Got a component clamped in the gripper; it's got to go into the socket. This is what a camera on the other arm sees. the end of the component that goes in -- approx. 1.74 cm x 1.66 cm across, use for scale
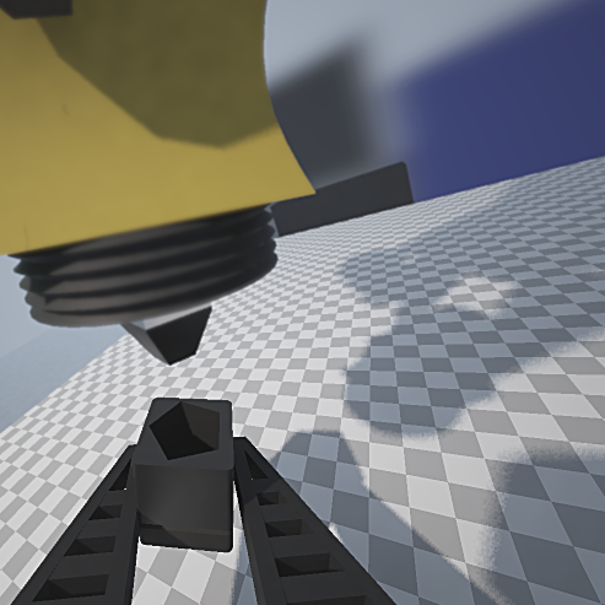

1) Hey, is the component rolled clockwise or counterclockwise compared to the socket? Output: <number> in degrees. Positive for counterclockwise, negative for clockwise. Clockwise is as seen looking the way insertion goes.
12.1

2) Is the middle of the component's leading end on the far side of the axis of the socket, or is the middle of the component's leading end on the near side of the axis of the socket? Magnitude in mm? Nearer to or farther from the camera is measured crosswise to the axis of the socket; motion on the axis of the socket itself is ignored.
near side, 9.2 mm

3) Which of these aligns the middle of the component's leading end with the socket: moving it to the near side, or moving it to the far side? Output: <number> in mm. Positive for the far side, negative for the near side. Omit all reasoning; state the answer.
9.2

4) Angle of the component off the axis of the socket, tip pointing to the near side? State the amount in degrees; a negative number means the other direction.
-1.7

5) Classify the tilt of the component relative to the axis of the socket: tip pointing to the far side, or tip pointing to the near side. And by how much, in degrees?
far side, 1.7°

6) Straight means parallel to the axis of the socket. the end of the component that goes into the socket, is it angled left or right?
right

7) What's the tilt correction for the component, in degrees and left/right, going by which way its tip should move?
9.0° left
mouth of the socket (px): (187, 427)
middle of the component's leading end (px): (176, 351)
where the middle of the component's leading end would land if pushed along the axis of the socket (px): (181, 463)
